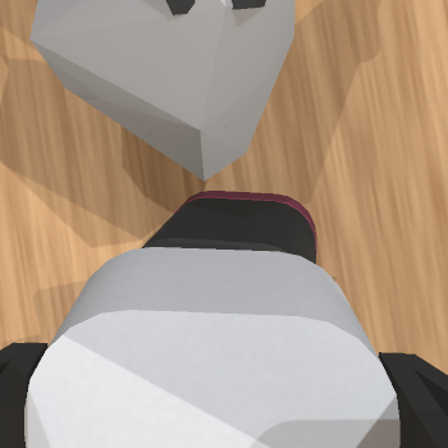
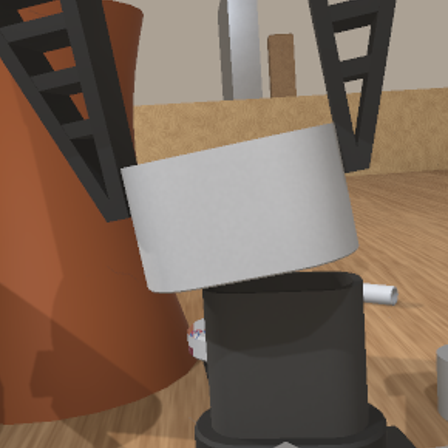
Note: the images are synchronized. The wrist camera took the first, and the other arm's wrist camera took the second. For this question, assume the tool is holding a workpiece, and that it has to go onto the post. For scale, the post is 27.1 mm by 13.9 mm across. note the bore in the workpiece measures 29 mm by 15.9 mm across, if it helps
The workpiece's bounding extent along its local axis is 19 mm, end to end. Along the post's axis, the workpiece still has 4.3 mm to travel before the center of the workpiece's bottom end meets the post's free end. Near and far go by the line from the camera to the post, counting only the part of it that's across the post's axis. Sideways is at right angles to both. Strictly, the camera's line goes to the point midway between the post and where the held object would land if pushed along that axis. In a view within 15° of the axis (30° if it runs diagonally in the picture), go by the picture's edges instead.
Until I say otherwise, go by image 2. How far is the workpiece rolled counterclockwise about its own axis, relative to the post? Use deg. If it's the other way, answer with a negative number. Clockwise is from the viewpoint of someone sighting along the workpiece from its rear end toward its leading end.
-1
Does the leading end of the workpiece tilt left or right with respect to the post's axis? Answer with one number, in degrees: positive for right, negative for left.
9
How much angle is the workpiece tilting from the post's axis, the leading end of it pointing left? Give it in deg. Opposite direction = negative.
-9
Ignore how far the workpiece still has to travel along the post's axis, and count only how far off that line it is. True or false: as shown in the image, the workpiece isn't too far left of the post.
False
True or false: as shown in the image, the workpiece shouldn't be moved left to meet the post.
True
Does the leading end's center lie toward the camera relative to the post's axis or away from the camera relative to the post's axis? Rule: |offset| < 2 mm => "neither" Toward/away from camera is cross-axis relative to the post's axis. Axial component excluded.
toward
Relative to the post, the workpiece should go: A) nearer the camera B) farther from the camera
B
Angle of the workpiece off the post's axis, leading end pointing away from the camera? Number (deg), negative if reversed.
-1
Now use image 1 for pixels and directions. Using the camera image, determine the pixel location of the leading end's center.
(212, 333)
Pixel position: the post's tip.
(187, 370)
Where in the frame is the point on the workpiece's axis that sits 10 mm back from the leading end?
(211, 375)
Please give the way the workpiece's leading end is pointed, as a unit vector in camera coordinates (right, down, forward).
[0.02, 0.00, 1.00]
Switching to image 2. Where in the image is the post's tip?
(281, 281)
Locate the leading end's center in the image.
(253, 266)
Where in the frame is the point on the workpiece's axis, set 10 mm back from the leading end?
(240, 204)
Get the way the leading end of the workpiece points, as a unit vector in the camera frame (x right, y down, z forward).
[0.21, 0.97, 0.08]
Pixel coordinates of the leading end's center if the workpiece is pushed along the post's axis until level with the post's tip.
(255, 292)
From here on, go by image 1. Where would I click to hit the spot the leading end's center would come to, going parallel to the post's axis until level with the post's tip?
(218, 319)
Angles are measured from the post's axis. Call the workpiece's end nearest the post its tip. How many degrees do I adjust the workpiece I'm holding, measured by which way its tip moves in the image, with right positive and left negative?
8°
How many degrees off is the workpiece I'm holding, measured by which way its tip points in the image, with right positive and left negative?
-8°
